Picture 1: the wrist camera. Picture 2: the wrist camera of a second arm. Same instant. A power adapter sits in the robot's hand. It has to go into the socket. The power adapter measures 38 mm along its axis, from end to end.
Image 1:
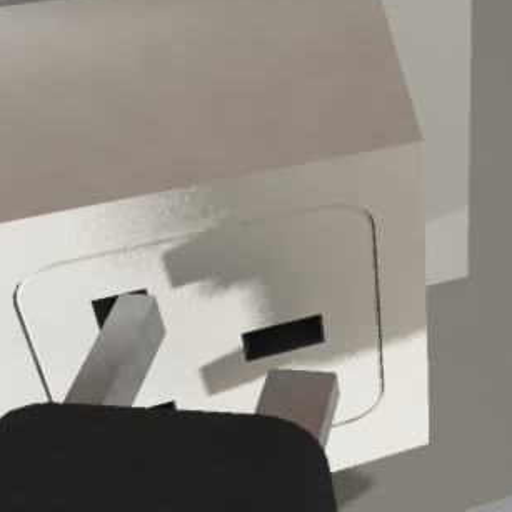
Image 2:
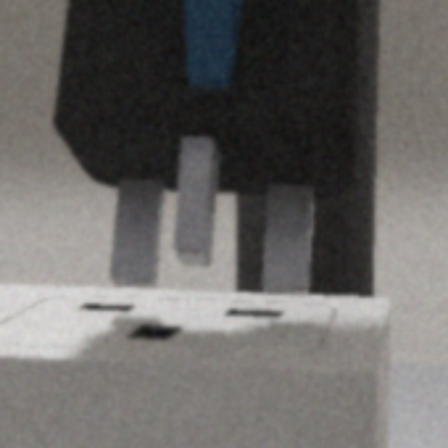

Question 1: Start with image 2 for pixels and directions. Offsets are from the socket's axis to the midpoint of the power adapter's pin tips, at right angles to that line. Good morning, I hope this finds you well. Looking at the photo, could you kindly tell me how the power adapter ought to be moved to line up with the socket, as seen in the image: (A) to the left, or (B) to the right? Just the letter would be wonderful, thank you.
A
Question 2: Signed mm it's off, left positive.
-4.5 mm
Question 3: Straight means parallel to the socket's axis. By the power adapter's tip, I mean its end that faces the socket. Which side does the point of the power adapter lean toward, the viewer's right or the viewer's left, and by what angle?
The viewer's left, 4°
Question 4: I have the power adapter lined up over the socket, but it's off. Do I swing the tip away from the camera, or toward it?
Away from the camera.
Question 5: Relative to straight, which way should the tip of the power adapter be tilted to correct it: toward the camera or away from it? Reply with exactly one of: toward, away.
away
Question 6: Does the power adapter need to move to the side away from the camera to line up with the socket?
Yes
